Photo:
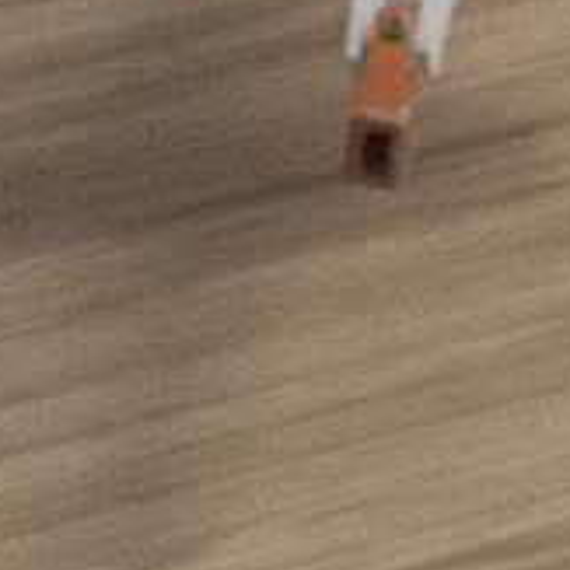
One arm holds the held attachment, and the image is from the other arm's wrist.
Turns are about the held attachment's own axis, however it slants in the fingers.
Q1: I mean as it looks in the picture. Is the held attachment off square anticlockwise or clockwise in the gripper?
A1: Clockwise
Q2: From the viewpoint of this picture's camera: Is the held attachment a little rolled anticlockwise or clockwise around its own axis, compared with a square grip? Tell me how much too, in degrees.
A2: 16° clockwise
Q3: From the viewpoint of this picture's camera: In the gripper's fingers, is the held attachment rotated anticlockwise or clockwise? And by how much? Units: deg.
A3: 16° clockwise
